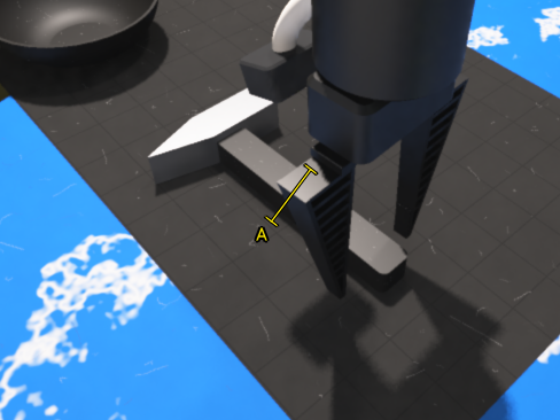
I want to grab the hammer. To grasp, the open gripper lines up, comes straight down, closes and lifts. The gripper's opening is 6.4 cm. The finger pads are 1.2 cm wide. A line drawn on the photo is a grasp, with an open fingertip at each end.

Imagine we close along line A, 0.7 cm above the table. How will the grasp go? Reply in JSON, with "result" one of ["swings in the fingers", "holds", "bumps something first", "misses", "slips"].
{"result": "swings in the fingers"}
